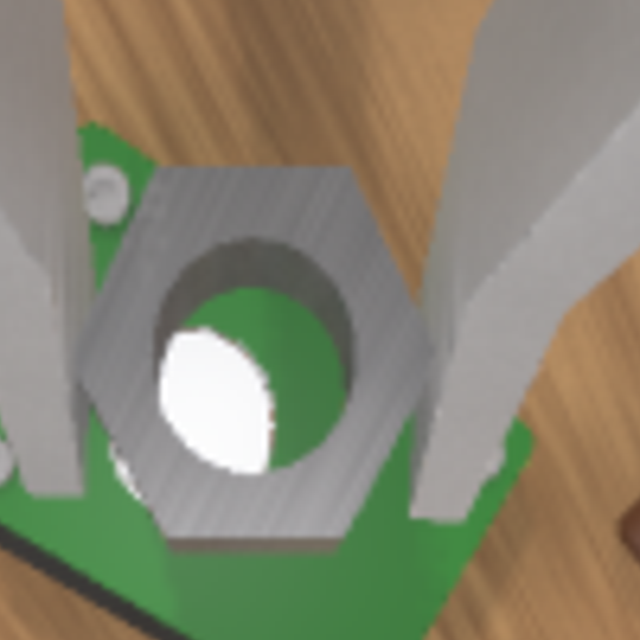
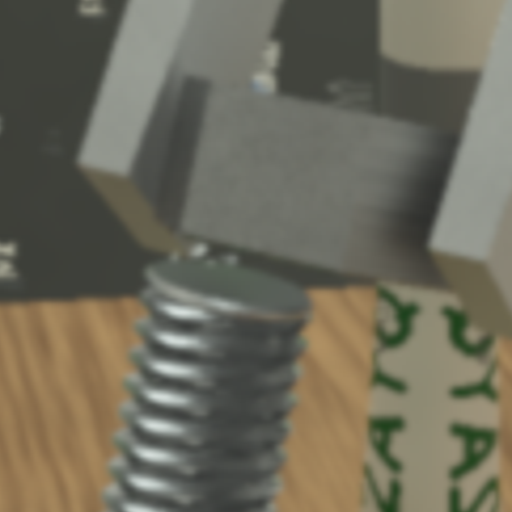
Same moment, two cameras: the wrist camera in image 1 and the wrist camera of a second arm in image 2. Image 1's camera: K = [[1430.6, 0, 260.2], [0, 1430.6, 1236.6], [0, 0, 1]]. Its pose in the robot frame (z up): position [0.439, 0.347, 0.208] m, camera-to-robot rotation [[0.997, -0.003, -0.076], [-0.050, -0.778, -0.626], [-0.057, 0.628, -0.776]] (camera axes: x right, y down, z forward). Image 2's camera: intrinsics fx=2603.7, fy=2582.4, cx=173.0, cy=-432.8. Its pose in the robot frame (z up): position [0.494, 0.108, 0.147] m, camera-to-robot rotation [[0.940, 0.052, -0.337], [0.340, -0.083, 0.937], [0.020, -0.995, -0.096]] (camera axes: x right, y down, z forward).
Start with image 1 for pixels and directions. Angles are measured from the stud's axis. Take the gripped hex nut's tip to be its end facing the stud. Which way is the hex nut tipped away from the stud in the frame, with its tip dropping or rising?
dropping

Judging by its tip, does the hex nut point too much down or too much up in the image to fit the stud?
down

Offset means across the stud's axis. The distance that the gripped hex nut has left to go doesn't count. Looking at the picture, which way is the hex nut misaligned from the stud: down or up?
Up

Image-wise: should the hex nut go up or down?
Down

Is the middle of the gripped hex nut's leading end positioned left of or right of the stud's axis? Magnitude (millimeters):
5.5 mm right

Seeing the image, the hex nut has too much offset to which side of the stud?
The right

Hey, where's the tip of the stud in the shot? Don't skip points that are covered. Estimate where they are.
[191, 425]

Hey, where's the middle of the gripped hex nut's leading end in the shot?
[252, 395]

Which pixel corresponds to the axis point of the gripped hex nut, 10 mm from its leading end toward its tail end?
[253, 368]

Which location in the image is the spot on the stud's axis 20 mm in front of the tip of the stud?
[192, 421]

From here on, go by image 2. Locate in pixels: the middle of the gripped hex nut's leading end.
[302, 256]

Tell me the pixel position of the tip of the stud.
[230, 283]

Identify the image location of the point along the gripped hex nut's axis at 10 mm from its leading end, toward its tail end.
[324, 146]

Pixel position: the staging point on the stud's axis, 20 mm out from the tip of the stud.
[271, 65]

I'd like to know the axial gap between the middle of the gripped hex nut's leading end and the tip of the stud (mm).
3.5

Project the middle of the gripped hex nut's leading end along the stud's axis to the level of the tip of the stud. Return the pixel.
[295, 295]

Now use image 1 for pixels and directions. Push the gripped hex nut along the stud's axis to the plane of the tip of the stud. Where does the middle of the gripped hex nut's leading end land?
[250, 396]
